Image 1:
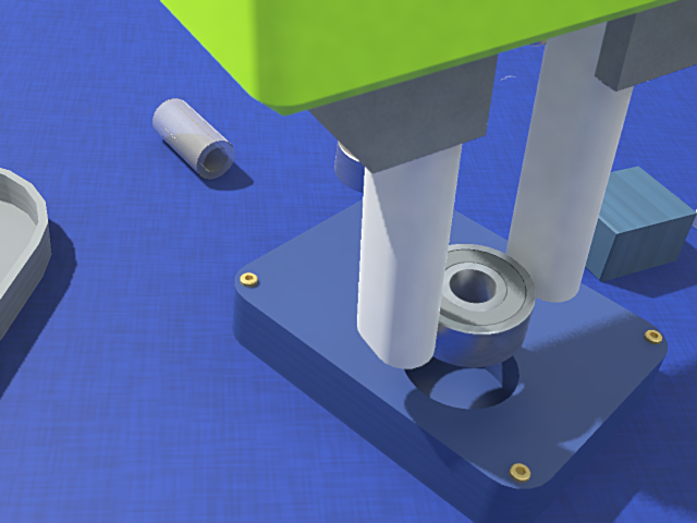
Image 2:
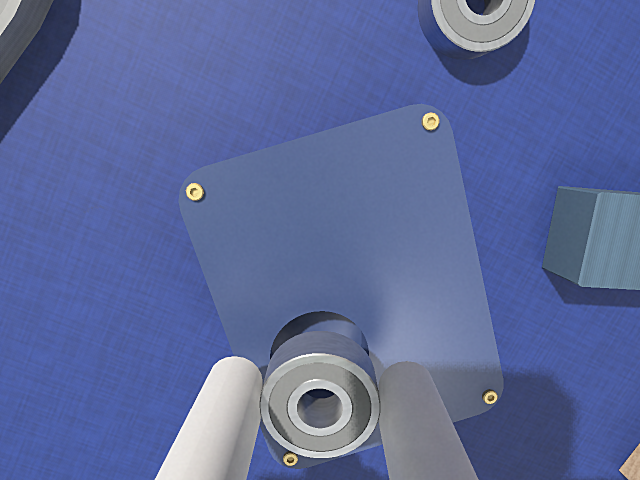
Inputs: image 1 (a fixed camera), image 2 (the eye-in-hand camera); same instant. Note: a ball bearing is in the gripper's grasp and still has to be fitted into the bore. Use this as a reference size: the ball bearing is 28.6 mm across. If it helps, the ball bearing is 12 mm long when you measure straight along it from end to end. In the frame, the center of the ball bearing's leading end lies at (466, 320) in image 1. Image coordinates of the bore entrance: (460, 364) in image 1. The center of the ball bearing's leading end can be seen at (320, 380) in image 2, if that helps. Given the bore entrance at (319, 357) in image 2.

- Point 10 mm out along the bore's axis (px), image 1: (468, 334)
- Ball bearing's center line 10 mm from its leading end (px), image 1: (472, 290)
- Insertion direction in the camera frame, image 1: [-0.12, 0.77, 0.62]
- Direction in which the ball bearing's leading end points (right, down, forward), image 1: [-0.05, 0.72, 0.70]
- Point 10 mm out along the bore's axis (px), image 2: (323, 375)
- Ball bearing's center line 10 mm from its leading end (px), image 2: (319, 404)
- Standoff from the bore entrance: 0.014 m
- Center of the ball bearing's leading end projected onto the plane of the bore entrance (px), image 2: (316, 354)
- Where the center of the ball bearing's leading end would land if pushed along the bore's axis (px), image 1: (454, 362)

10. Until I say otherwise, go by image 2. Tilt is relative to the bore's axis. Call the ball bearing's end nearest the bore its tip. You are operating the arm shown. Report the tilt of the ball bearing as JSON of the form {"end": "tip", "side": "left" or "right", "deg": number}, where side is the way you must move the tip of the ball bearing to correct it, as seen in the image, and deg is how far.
{"end": "tip", "side": "left", "deg": 6.6}

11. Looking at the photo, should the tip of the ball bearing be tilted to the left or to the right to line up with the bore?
To the left.

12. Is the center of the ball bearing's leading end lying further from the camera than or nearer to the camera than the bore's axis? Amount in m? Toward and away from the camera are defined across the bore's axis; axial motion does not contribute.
Nearer, 0.001 m
